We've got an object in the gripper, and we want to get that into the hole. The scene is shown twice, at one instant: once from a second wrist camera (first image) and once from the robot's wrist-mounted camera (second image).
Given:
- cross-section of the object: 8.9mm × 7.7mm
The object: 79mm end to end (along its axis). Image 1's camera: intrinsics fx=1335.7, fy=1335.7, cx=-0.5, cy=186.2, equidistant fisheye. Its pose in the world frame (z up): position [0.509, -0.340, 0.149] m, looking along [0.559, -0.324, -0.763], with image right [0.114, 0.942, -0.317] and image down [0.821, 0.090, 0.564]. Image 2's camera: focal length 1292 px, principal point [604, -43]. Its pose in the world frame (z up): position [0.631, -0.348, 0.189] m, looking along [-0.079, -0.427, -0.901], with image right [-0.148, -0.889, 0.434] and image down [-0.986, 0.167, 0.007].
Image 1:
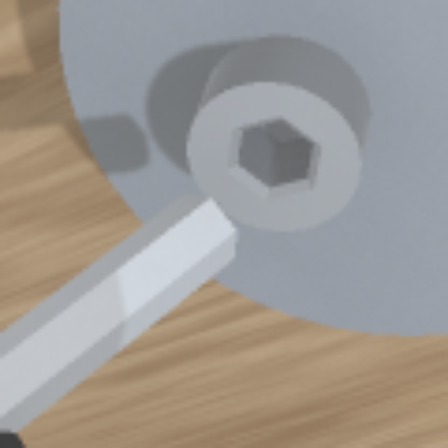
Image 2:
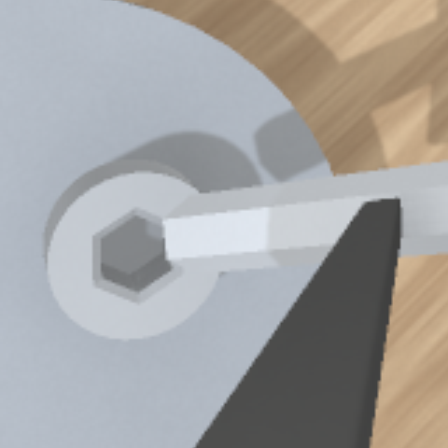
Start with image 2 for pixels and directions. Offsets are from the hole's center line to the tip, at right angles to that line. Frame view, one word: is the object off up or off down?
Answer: up

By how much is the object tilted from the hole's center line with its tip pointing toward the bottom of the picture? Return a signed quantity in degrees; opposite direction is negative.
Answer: 11

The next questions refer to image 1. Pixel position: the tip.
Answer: [212, 223]

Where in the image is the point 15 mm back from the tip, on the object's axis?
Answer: [115, 300]

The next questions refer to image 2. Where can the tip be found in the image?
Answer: [190, 234]

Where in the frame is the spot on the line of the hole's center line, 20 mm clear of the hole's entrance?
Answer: [158, 296]

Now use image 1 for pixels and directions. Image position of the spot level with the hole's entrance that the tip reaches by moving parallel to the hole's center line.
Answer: [227, 177]

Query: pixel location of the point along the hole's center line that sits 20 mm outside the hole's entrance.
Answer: [242, 268]

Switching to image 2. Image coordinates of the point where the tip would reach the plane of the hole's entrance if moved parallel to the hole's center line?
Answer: [179, 219]

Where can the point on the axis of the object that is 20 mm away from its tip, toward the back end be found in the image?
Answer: [310, 221]

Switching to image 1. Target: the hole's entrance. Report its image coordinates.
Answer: [273, 159]

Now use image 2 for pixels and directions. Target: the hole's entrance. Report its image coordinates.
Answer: [138, 255]
